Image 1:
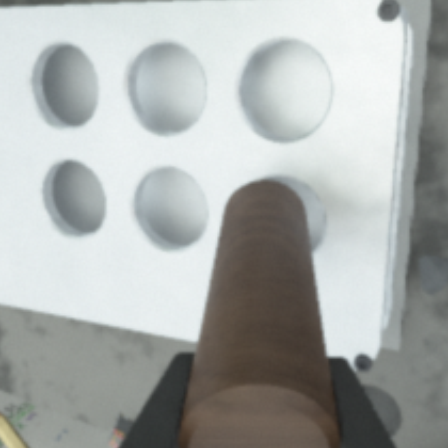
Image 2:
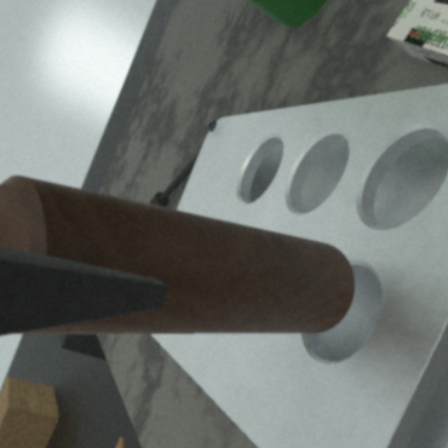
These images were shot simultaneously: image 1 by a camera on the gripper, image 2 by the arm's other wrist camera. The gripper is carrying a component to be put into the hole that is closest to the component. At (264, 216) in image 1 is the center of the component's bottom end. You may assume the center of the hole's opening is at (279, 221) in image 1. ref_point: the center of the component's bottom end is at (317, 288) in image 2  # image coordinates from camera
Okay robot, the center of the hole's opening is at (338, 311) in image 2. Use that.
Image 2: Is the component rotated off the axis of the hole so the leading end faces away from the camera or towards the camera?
Away
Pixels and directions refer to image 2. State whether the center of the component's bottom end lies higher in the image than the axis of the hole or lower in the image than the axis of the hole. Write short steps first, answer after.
Leading end at (317, 288), hole at (338, 311)
Gap along the axis ≈ 9.9 mm
Pushed straight in, it lands at (339, 297)
Its miss has a component of 12.7 px up in the image
Scale that way ≈ 3.1 px/mm
Offset = 12.7 / 3.1 = 4.1 mm
So: Higher
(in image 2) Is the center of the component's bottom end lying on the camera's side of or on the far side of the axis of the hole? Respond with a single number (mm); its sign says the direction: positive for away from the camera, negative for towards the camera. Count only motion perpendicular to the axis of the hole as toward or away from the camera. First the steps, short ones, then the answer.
Image 2: leading end at (317, 288), hole at (338, 311)
Image 1: leading end at (264, 216), hole at (279, 221)
Let g be the gap along the axis, d the offset away from image 2's camera, and s the offset downward in image 2
s ≈ -4.1 mm
In image 2 it looks 8.9 mm out along the axis: 0.75 g + 0.66 d + 0.01 s = 8.9
In image 1 it looks -4.5 mm across the axis (down is positive): -0.66 d + 0.75 s = -4.5
Solving: g = 10.0 mm, d = 2.2 mm
So: 2.2
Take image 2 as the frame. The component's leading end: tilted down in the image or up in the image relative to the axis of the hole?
Up
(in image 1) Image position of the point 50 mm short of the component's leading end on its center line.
(262, 295)
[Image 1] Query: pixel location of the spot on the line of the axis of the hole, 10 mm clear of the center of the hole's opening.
(270, 228)
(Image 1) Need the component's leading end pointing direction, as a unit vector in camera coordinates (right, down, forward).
[0.02, -0.43, 0.90]
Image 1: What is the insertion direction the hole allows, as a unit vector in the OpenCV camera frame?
[0.35, -0.25, 0.90]
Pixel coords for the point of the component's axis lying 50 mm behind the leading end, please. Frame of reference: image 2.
(204, 276)
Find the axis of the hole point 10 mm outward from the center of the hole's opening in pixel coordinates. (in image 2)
(315, 301)
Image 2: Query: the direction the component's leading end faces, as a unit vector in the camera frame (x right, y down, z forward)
[0.72, 0.02, 0.70]
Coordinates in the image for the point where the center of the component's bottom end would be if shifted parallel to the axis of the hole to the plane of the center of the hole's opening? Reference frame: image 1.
(273, 210)
